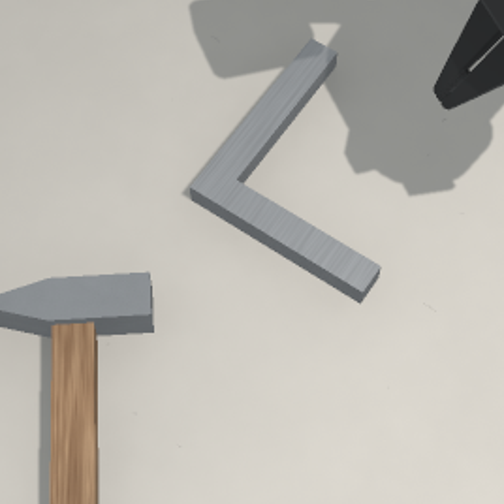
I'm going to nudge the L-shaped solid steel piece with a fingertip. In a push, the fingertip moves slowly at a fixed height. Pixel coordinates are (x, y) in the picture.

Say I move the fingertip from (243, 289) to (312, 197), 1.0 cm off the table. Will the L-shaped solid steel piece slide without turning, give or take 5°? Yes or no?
No
